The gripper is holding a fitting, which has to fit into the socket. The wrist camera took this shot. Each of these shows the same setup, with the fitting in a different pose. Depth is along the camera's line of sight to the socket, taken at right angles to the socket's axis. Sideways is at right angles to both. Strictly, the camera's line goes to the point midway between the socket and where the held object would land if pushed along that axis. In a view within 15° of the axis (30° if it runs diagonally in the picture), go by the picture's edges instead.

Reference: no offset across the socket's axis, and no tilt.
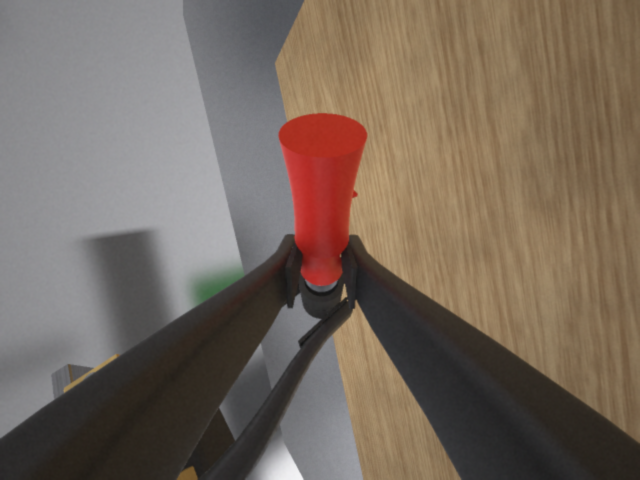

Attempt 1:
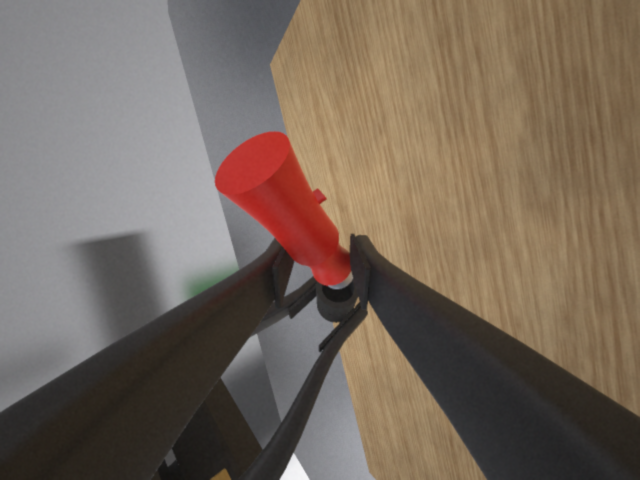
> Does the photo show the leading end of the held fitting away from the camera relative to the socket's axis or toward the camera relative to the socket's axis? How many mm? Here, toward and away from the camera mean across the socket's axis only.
1.8 mm away
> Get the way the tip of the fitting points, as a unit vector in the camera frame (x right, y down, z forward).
[0.35, 0.49, 0.80]

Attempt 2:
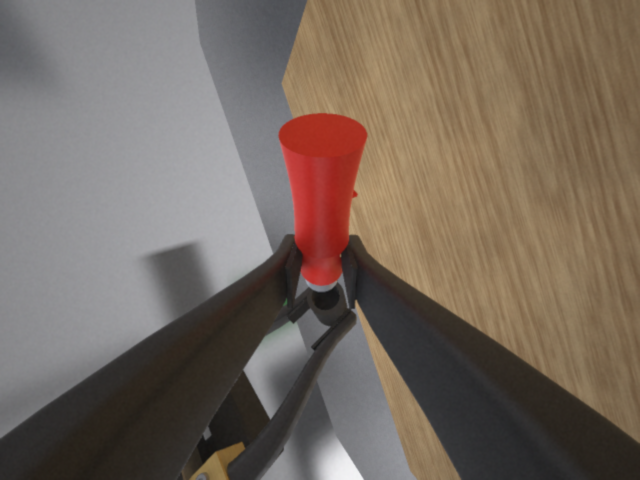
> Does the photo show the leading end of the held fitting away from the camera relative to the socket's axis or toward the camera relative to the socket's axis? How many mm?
2.3 mm toward
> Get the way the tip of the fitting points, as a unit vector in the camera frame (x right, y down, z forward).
[0.00, 0.60, 0.80]

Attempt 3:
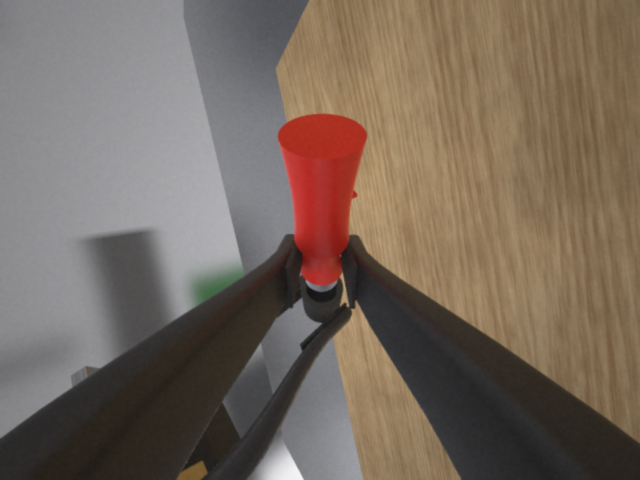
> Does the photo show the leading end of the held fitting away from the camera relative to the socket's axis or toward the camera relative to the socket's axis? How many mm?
0.0 mm
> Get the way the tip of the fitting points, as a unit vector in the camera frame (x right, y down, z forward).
[0.00, 0.59, 0.80]

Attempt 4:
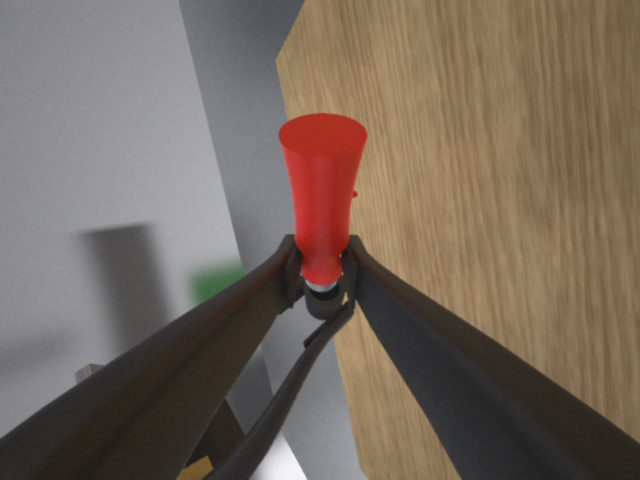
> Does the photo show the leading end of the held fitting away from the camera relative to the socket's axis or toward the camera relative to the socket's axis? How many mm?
0.7 mm toward
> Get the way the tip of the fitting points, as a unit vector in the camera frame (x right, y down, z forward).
[0.00, 0.60, 0.80]

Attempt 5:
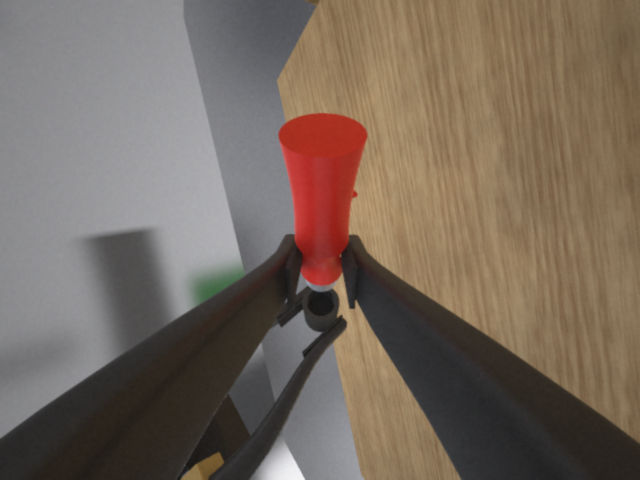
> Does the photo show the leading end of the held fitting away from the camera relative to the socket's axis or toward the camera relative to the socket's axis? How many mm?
0.4 mm away
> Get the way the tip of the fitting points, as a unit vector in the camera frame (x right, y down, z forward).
[0.00, 0.60, 0.80]

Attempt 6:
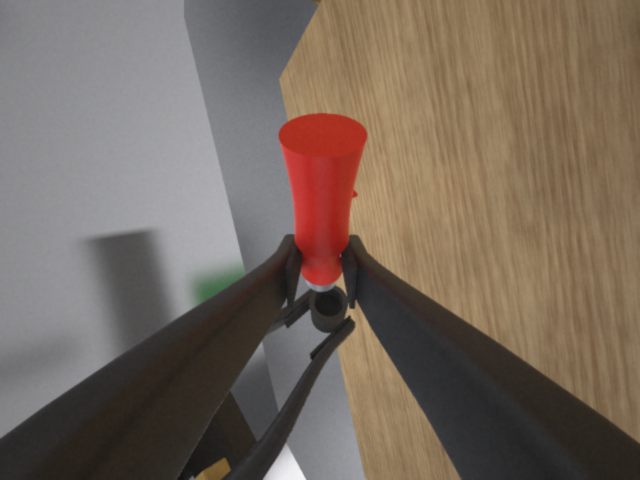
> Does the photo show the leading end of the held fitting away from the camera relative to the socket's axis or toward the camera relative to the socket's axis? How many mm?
1.4 mm away
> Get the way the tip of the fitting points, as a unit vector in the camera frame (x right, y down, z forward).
[0.00, 0.60, 0.80]

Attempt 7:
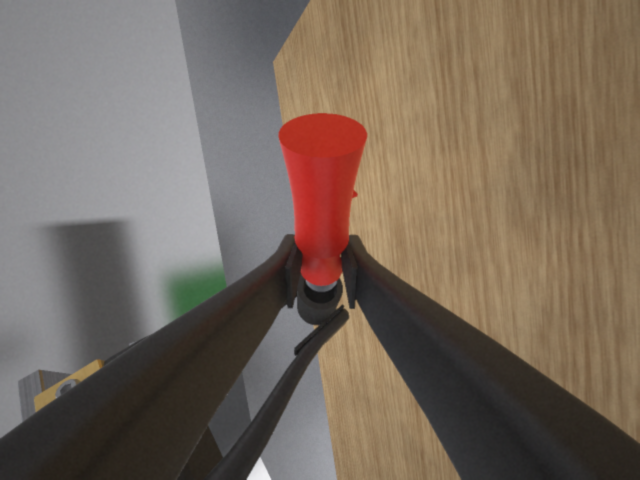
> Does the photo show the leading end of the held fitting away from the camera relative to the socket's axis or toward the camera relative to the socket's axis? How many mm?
2.5 mm away
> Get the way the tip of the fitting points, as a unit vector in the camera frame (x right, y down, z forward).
[0.00, 0.60, 0.80]
